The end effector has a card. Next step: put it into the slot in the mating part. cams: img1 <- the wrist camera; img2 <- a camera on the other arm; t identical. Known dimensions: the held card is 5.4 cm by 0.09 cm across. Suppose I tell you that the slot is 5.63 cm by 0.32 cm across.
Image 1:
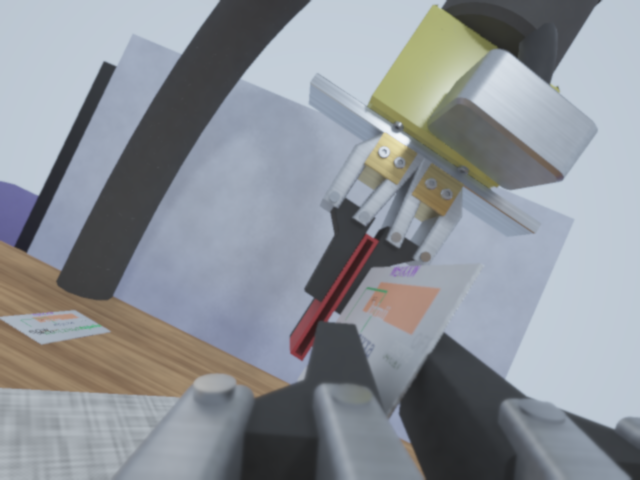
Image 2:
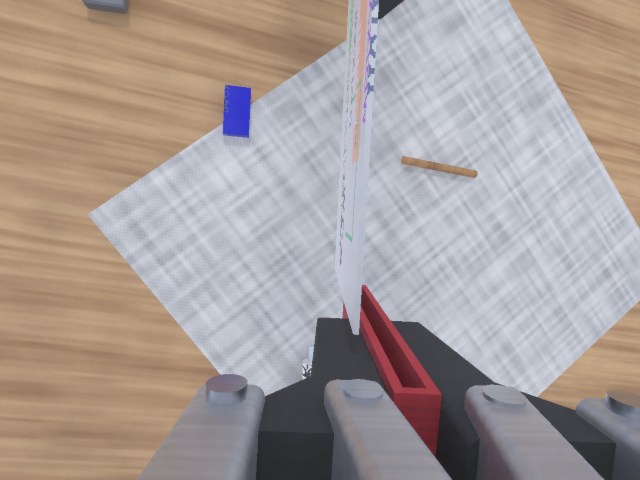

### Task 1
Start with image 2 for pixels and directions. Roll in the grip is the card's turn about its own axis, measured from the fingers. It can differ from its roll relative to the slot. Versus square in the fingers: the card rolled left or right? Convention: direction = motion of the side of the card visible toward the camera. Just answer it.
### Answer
left
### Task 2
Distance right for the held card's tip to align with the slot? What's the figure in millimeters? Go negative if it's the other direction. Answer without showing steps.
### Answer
7.2
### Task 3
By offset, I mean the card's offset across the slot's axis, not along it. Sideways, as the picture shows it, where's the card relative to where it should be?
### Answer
Too far left
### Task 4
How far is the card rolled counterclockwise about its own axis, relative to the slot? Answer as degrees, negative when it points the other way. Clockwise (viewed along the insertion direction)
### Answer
-1
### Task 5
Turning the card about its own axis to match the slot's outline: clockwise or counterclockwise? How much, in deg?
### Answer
counterclockwise, 1°
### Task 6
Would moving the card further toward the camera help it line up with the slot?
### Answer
Yes
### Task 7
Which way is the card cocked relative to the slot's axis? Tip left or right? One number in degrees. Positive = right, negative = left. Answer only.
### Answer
1
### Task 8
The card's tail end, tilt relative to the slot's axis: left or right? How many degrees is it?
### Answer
left, 1°
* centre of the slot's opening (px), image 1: (335,296)
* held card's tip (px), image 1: (336,323)
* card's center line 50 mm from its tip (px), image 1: (362,348)
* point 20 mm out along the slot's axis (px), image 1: (342,298)
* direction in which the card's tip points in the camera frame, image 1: [-0.10, 0.08, 0.99]
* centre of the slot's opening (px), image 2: (374,318)
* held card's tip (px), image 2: (342,292)
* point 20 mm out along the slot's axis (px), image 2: (382,221)
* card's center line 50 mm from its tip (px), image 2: (355,63)
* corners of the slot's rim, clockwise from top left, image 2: (350,285), (361,286), (426,388), (402,387)
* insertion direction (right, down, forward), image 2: [-0.06, 0.99, 0.11]
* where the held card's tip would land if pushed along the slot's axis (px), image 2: (342,304)
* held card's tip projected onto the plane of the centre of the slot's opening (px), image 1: (335,322)
